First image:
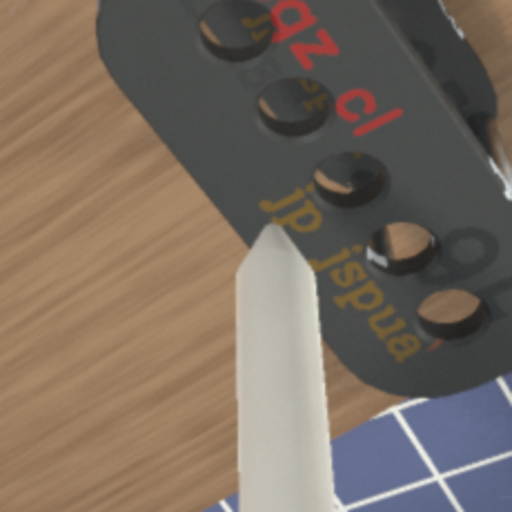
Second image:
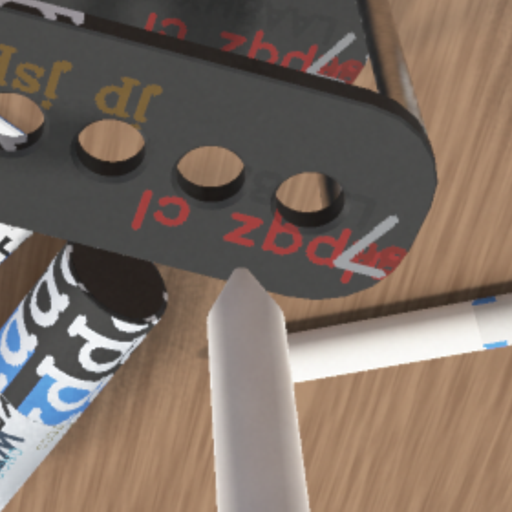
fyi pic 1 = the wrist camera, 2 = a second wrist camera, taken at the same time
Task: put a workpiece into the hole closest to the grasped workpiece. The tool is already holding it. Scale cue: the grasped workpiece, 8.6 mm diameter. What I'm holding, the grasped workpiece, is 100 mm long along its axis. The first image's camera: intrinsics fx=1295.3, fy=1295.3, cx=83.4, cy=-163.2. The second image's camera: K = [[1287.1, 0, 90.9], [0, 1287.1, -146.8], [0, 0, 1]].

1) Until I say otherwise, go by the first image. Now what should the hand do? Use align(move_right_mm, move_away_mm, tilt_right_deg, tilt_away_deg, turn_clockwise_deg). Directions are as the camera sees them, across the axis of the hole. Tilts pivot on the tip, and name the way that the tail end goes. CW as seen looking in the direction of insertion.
align(4.4, -0.1, 2, -1, 0)
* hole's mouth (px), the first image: (294, 111)
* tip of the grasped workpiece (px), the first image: (272, 230)
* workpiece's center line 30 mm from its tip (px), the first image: (284, 457)
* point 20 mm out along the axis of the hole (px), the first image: (310, 217)
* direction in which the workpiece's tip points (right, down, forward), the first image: [0.09, -0.43, 0.90]
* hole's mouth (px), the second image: (210, 177)
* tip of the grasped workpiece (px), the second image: (241, 274)
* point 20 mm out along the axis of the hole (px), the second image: (215, 286)
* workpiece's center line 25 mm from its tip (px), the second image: (257, 448)
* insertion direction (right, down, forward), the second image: [0.06, -0.42, 0.91]
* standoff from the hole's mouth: 0.0216 m
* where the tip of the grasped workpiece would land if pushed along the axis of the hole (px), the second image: (233, 157)
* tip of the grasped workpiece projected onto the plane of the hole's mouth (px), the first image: (260, 115)
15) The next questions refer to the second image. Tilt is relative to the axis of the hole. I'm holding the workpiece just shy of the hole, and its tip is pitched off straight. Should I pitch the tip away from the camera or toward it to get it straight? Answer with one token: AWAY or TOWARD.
TOWARD
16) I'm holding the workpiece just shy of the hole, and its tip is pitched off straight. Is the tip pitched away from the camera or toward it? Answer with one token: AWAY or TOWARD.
AWAY
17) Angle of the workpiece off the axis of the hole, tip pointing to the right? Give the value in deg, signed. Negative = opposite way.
-1
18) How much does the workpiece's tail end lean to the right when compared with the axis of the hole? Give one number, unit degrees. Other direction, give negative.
1
